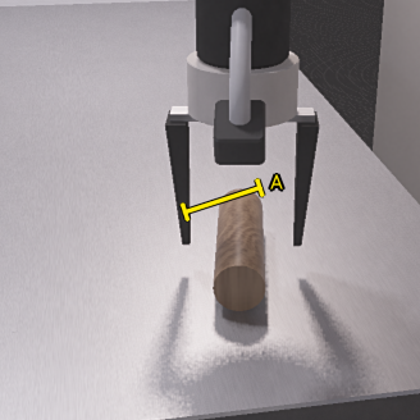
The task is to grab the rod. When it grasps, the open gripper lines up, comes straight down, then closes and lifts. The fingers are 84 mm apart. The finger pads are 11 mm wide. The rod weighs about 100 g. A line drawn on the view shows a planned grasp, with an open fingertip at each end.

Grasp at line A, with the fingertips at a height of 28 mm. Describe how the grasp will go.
It slips out as the fingers close.
